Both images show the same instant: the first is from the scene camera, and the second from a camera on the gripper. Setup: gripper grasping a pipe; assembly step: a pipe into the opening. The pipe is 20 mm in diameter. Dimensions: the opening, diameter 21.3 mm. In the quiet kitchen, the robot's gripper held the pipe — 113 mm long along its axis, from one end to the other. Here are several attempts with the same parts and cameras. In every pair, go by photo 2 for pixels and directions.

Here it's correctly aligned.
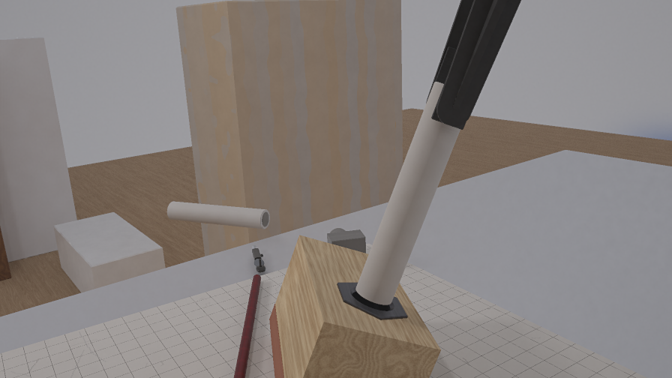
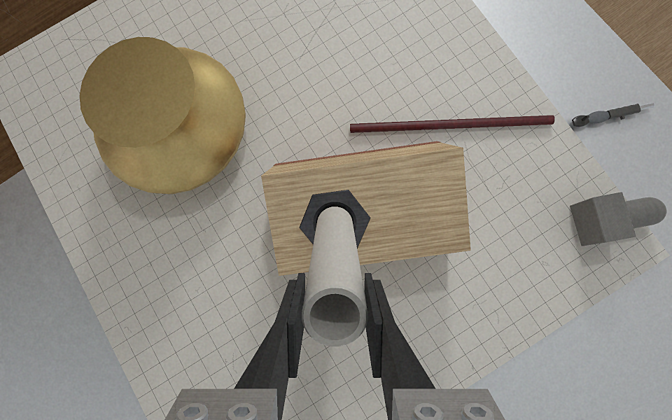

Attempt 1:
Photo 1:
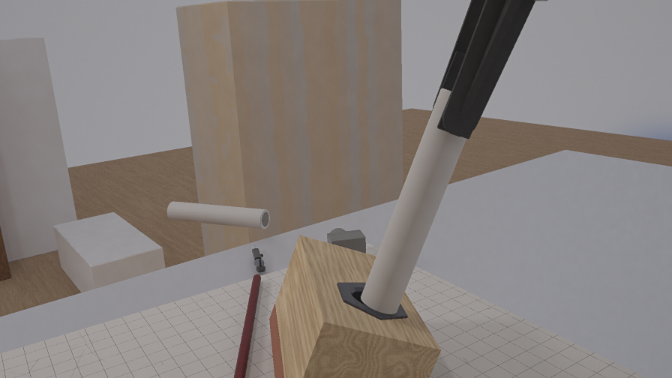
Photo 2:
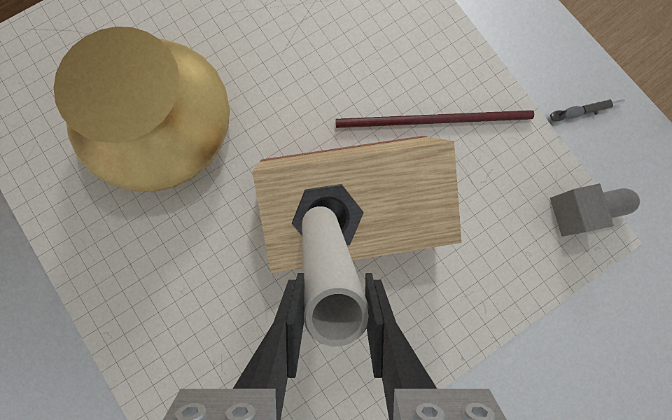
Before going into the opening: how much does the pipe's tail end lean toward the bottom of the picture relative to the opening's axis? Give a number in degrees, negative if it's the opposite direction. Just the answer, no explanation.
0.0

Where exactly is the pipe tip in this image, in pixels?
[319, 223]

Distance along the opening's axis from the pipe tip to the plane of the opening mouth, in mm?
0.1 mm

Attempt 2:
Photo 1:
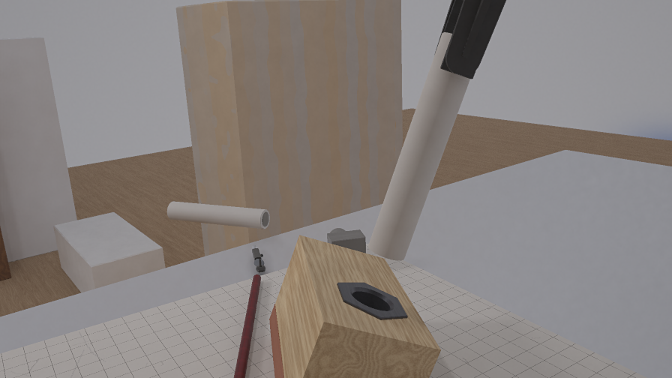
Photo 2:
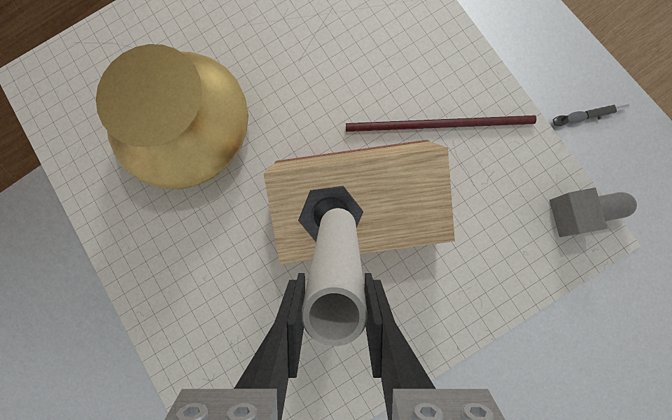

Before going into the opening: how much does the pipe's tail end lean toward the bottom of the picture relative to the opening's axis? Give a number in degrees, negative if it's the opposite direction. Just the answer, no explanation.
-1.7

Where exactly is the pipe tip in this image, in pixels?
[337, 225]

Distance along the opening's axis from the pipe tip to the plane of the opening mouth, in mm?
25.3 mm

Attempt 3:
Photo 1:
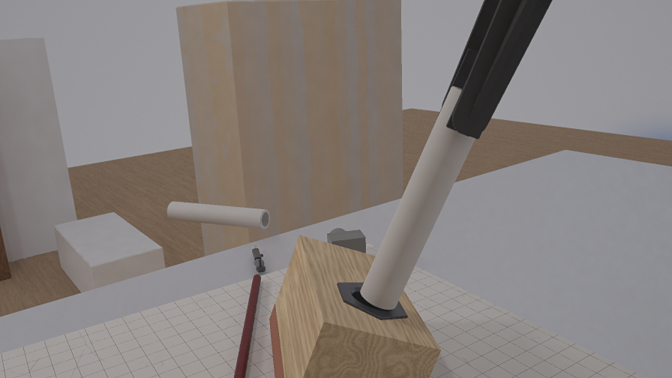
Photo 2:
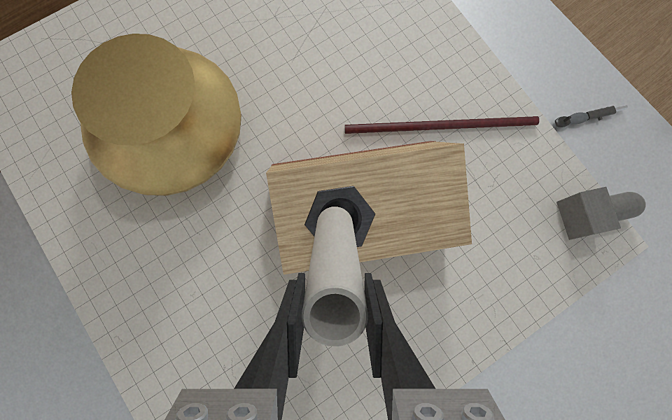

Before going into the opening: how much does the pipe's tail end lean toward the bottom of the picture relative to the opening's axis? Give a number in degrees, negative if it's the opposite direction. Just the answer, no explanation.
1.9

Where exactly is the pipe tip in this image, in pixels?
[334, 224]

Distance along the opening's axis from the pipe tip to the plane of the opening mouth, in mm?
2.6 mm

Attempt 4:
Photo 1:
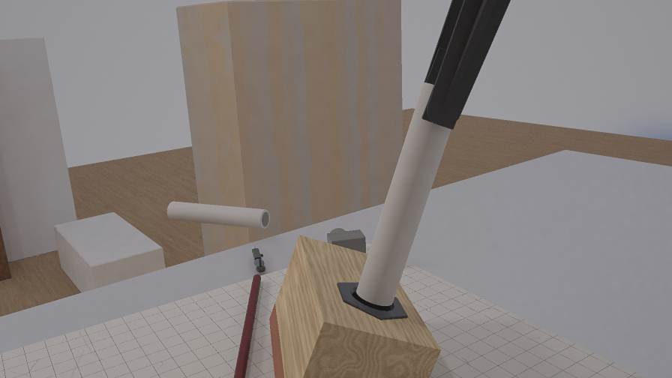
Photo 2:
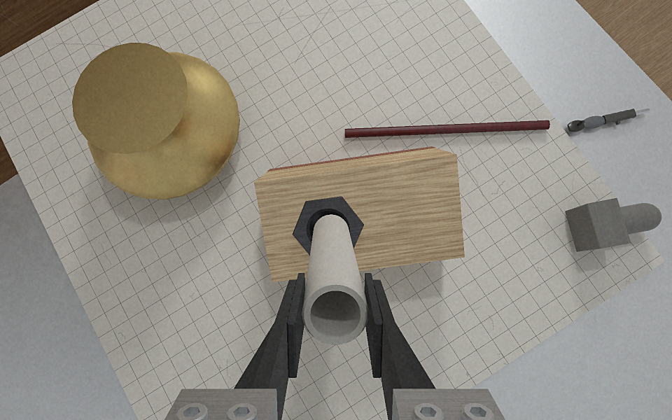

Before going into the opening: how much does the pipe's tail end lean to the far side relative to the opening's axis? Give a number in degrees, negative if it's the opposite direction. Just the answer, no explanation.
-2.8

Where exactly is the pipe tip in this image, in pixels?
[331, 232]

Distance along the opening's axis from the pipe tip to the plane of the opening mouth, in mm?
0.7 mm
